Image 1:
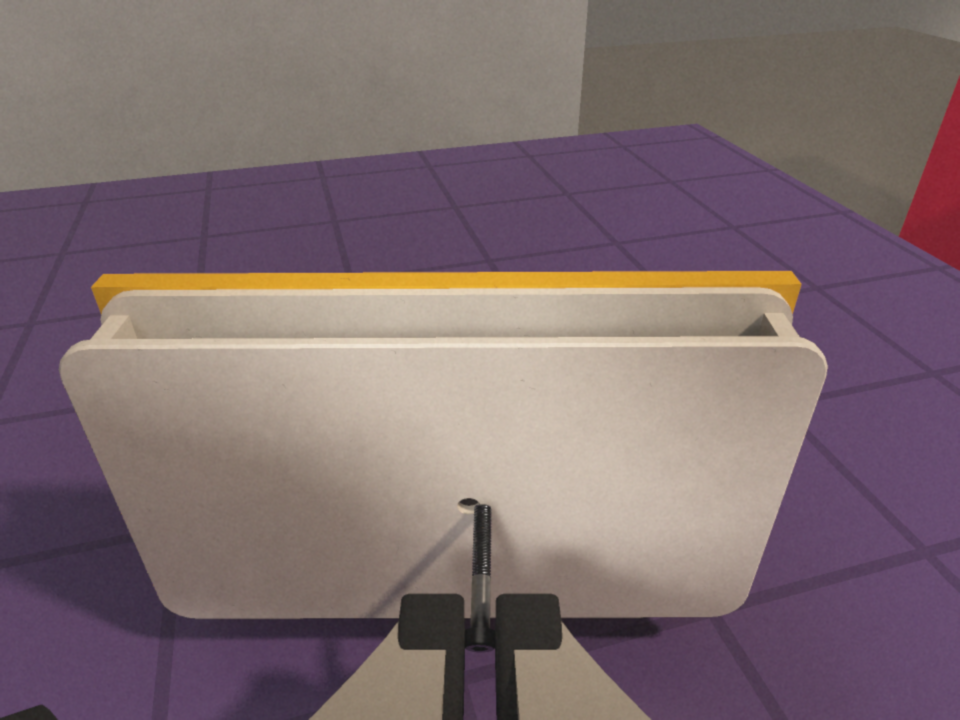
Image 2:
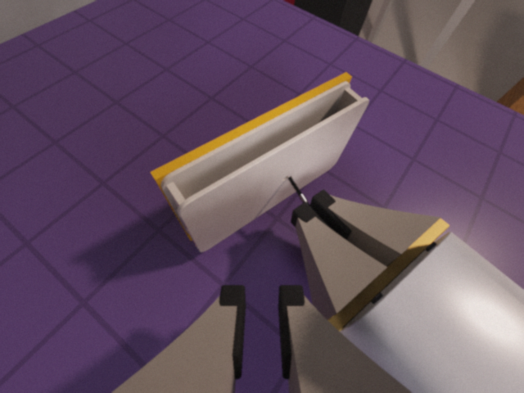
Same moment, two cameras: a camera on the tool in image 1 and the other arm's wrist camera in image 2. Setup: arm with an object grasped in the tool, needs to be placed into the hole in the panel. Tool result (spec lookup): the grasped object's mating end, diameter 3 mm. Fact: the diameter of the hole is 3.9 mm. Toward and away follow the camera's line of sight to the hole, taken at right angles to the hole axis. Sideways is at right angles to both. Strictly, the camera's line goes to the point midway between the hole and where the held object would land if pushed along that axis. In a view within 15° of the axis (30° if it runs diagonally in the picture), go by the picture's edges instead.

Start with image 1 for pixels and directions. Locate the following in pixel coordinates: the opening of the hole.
[468, 506]
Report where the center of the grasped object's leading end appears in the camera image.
[482, 507]
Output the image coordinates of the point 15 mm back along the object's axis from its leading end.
[480, 599]
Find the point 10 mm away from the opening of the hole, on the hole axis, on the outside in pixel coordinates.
[468, 555]
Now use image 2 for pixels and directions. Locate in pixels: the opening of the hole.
[285, 178]
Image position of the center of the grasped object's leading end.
[289, 177]
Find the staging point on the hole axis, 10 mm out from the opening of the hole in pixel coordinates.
[296, 191]
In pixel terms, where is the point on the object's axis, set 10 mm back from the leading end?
[299, 192]
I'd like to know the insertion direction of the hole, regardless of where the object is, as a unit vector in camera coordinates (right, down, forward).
[-0.60, -0.73, 0.34]
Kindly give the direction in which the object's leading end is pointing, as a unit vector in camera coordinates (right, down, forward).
[-0.53, -0.85, 0.05]
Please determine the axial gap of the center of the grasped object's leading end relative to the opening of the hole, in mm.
0.6
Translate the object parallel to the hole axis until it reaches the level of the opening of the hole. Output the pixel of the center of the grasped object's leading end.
[288, 176]
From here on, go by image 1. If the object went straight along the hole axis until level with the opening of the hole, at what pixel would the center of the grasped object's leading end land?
[482, 504]
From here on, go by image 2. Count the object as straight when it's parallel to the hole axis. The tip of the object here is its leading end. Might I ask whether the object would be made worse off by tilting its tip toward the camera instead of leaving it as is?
Yes
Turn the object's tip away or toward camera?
away
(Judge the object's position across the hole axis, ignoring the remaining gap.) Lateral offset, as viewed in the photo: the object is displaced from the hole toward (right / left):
Right
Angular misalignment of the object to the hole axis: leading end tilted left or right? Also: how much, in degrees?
9° right
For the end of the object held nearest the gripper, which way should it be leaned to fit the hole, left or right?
right
